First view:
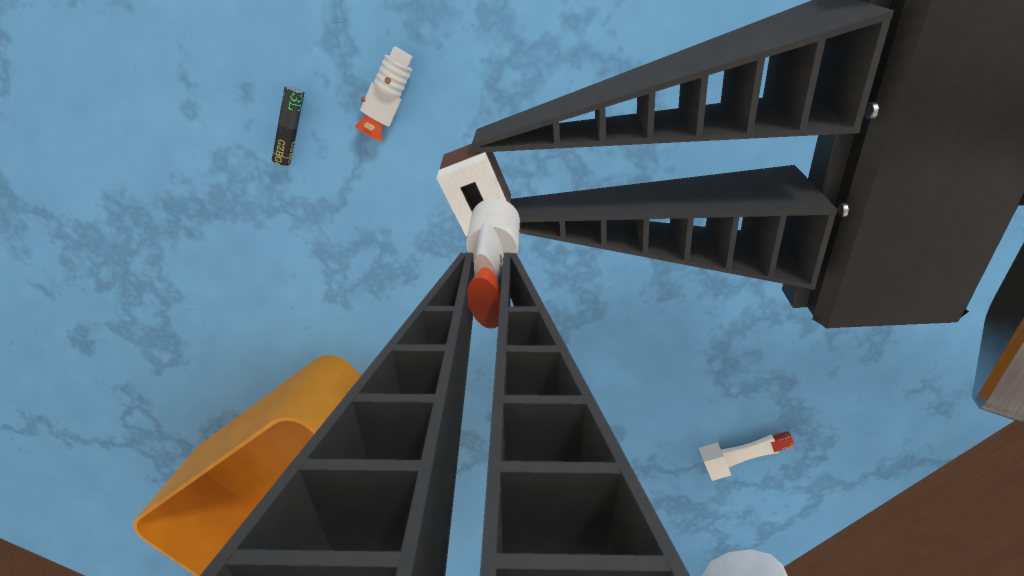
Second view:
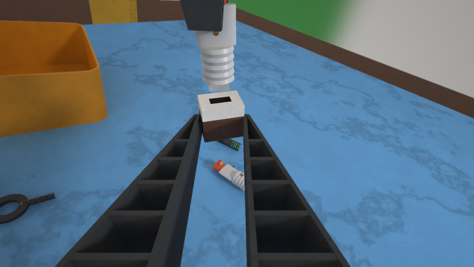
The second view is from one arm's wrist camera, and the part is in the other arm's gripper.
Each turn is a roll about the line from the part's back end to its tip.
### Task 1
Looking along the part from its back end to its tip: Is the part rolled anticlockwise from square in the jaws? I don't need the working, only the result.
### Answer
Yes
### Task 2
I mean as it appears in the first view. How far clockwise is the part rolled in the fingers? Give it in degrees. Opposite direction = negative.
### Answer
-11
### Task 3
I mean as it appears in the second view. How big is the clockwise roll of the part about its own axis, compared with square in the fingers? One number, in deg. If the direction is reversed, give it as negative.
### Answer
-11
